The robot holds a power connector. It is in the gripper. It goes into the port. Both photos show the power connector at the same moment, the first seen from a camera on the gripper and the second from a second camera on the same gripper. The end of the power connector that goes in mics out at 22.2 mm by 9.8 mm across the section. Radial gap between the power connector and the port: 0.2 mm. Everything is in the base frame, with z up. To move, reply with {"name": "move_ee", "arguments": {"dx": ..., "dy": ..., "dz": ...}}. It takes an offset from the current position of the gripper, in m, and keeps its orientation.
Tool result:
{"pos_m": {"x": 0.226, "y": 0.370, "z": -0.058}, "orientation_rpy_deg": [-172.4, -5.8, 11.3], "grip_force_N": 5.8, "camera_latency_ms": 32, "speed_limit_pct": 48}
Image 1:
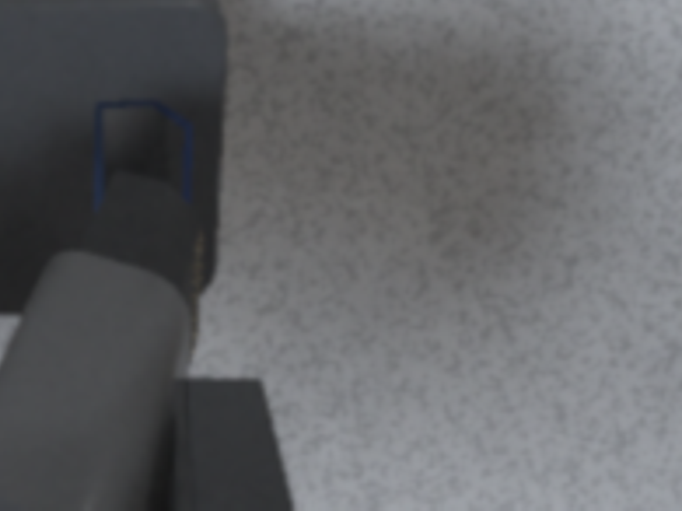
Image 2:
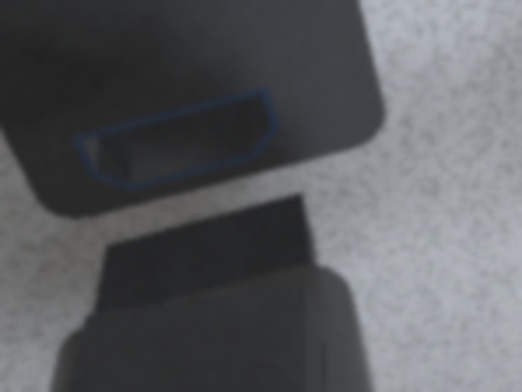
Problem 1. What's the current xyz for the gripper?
{"x": 0.226, "y": 0.370, "z": -0.058}
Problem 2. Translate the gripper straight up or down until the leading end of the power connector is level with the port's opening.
{"name": "move_ee", "arguments": {"dx": 0.000, "dy": 0.000, "dz": -0.015}}
